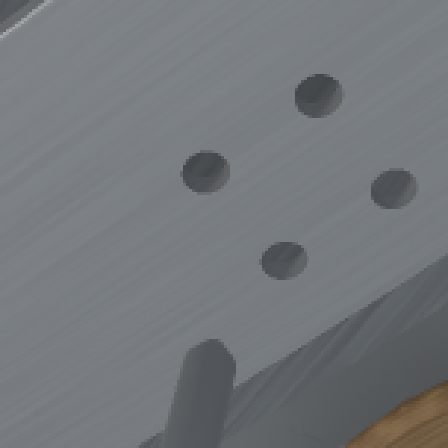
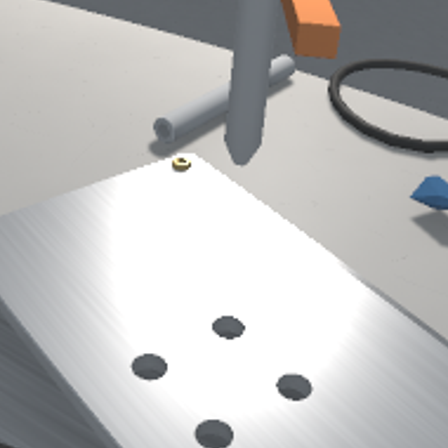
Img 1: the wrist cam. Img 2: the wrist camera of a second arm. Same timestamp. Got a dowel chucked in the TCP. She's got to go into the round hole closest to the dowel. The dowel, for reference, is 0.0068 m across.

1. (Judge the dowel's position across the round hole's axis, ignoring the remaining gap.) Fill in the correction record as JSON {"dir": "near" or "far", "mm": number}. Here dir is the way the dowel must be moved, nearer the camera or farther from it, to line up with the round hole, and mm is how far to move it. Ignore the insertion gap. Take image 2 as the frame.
{"dir": "near", "mm": 2}
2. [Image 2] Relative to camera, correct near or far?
Near
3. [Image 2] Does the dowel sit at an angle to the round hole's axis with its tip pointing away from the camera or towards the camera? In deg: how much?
towards, 12 deg
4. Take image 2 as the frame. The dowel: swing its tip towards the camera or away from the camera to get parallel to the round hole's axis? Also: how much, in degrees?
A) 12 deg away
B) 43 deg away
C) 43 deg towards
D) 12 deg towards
A
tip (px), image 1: [213, 346]
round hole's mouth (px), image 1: [205, 172]
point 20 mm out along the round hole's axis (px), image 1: [216, 247]
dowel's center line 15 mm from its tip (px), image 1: [196, 419]
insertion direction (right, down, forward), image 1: [0.00, -0.52, 0.85]
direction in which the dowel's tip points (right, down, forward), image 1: [0.21, -0.50, 0.84]
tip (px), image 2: [240, 163]
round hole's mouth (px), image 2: [228, 327]
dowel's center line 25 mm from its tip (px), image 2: [255, 28]
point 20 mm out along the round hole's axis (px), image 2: [239, 254]
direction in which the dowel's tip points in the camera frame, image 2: [-0.07, 0.92, 0.38]
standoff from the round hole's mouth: 40 mm
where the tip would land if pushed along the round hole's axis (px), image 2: [218, 320]
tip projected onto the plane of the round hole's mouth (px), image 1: [193, 184]
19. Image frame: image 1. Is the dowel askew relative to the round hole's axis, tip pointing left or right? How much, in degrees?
right, 12 deg
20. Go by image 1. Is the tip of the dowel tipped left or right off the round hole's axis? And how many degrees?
right, 12 deg
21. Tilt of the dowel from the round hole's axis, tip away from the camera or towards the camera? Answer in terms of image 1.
away
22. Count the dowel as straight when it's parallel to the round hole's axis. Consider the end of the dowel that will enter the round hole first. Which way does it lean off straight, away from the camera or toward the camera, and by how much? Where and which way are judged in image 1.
Away from the camera, 3°
